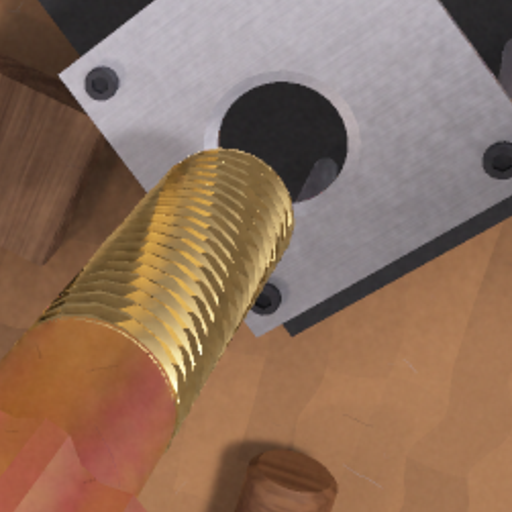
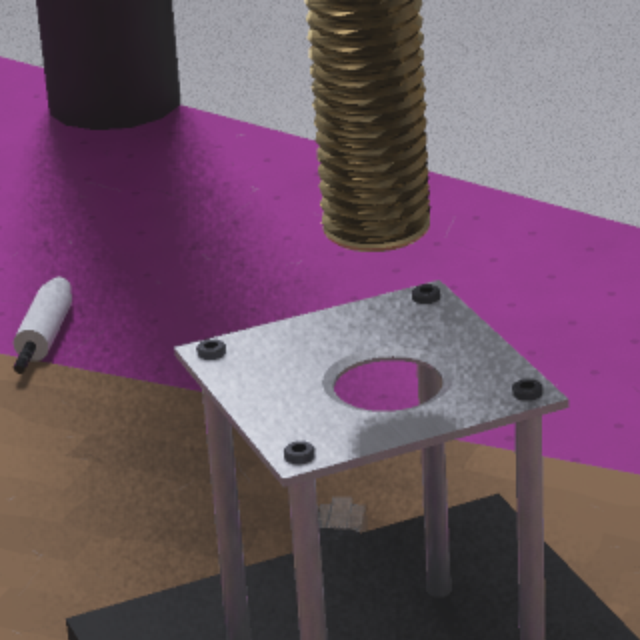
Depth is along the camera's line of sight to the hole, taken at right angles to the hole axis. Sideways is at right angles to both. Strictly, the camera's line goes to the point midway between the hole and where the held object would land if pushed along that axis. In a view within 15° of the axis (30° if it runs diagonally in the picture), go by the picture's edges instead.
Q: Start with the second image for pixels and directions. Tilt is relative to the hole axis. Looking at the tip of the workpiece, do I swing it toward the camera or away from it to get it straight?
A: Toward
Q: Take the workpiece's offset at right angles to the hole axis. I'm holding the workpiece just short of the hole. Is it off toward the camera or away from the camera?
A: It's off toward the camera.
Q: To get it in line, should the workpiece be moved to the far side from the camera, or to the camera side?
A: To the far side from the camera, 2.1 mm.
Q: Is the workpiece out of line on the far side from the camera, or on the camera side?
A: On the camera side, 2.1 mm.
